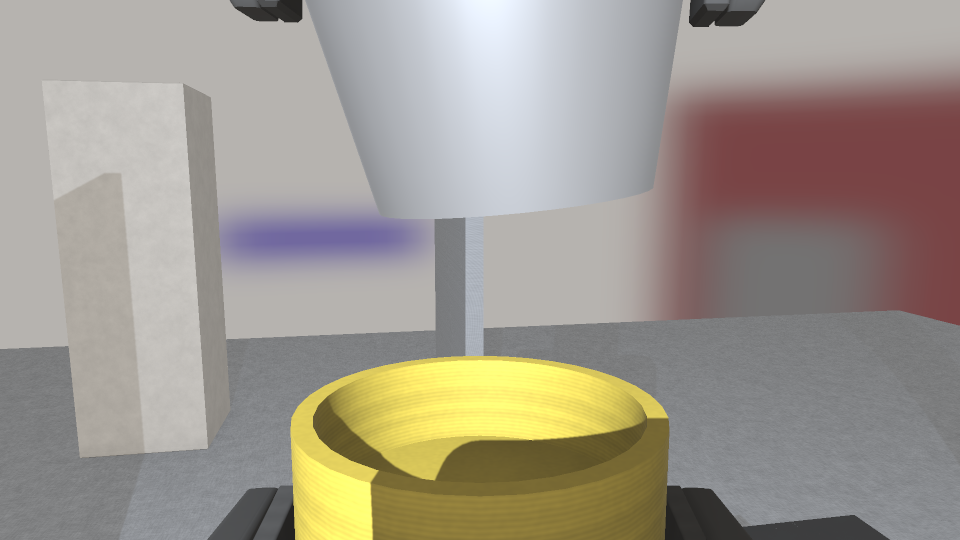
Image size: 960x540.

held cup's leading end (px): (514, 197)
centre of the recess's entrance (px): (479, 405)
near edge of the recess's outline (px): (474, 482)
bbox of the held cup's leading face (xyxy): [379, 181, 652, 219]
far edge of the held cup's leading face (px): (510, 187)
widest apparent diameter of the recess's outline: 331 px
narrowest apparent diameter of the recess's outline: 122 px
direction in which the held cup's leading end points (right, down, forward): [0.10, 0.97, 0.20]
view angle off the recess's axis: 69.8°
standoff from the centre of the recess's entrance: 24 mm
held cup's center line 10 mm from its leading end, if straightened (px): (515, 100)
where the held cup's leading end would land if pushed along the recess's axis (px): (512, 412)
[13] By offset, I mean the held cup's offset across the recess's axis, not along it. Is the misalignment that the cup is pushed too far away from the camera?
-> No
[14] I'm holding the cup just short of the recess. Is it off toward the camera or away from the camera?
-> It's off toward the camera.
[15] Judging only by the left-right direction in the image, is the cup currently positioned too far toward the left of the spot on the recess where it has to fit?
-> No
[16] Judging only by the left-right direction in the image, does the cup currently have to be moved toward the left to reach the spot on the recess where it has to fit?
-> Yes
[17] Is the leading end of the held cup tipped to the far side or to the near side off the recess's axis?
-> far side
